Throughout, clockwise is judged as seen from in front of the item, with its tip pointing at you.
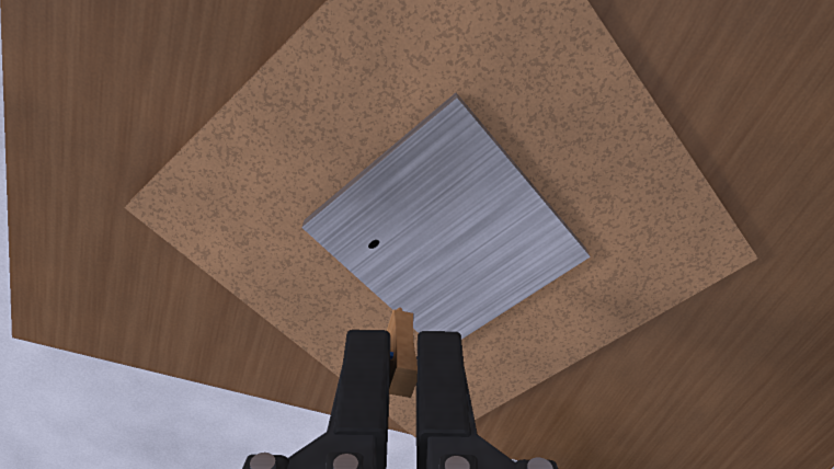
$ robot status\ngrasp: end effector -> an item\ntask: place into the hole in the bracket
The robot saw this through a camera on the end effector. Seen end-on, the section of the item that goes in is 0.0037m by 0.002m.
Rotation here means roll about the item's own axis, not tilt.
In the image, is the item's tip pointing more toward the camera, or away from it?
Away
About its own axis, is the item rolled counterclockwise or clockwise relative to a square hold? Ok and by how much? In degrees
14 degrees counterclockwise
